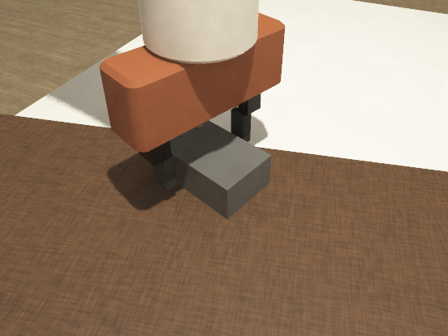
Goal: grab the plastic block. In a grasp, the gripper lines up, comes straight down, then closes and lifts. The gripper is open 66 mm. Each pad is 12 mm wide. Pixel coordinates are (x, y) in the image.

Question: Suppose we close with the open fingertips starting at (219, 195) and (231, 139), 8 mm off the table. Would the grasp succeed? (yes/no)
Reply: no
